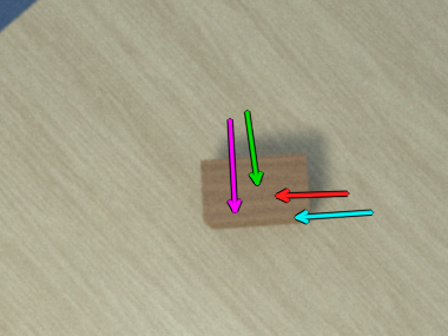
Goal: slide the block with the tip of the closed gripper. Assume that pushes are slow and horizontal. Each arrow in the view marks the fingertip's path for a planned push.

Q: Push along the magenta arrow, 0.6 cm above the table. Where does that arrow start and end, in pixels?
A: From (230, 120) to (235, 210)

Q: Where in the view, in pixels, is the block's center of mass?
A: (257, 193)

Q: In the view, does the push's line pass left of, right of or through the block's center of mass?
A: Left of it

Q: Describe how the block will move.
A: It slides, and turns counterclockwise by about 50° (seen from above).
